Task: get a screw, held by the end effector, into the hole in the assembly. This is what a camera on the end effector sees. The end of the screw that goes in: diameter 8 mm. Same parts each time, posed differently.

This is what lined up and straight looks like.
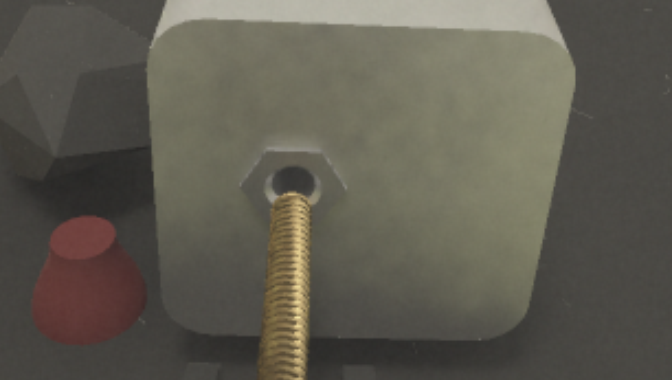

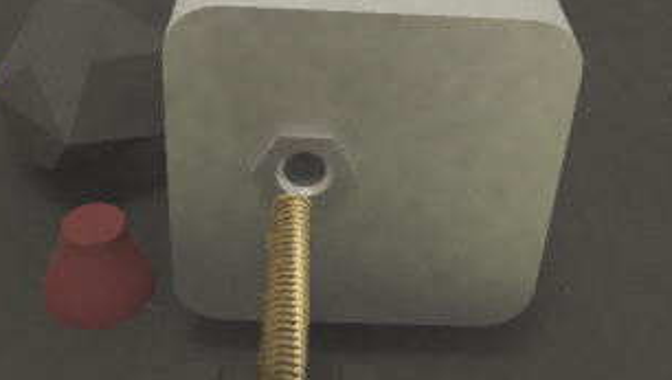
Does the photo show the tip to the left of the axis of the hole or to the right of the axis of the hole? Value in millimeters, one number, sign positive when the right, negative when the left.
-2
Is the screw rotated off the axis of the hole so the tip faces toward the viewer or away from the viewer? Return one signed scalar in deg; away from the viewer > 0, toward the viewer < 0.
0.0
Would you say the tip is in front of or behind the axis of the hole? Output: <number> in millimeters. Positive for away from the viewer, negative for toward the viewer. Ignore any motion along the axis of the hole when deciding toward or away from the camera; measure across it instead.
1
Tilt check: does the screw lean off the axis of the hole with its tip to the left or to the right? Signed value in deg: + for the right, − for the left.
0.0
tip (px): (292, 206)

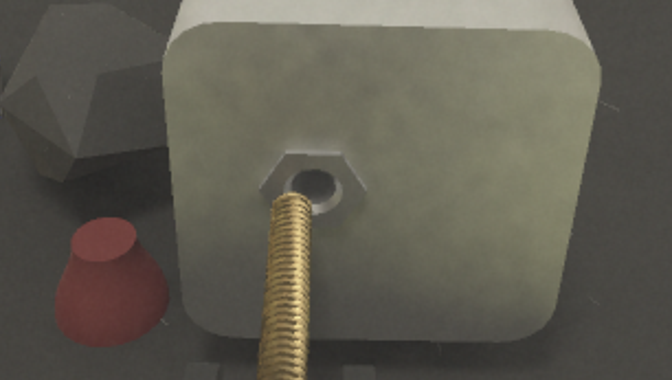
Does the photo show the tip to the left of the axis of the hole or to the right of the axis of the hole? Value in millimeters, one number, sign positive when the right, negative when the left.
-4
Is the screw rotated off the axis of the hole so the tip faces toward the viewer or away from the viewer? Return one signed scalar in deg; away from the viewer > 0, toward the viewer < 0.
1.0
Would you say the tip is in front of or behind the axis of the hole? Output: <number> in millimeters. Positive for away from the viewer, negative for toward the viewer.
2
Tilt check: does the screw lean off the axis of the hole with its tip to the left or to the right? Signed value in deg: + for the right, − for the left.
-1.0
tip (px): (292, 206)

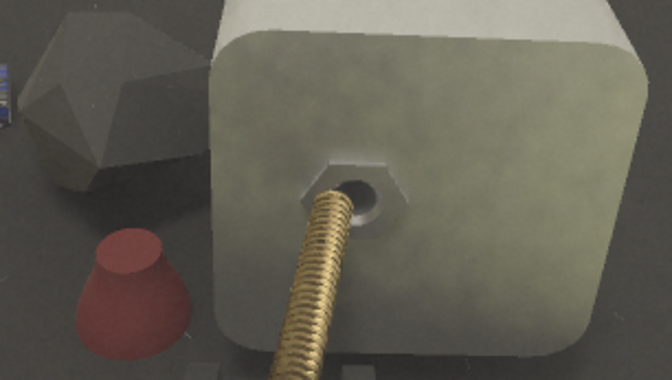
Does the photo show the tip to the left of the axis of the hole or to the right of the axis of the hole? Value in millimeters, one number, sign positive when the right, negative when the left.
-4
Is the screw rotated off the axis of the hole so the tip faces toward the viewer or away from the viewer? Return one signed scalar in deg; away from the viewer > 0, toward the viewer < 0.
-1.2
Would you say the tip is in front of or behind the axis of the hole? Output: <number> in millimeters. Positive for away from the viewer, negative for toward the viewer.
0
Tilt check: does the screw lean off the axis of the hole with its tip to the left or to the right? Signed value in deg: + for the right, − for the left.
8.7
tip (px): (333, 204)

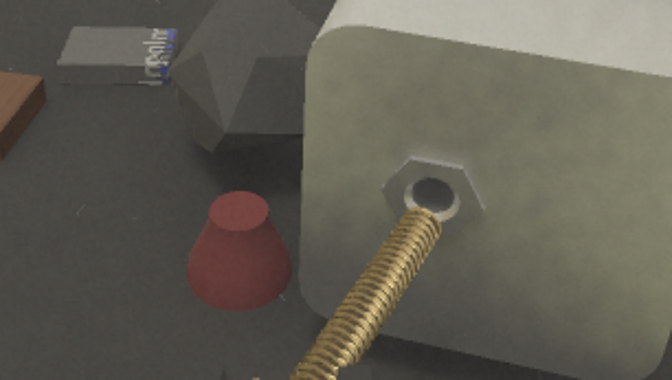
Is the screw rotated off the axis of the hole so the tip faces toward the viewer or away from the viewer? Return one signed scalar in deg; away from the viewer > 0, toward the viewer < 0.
-2.6
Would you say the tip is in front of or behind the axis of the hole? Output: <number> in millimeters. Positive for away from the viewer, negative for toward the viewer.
-4
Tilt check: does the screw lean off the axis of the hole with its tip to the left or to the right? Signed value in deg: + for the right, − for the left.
13.9
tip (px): (423, 222)
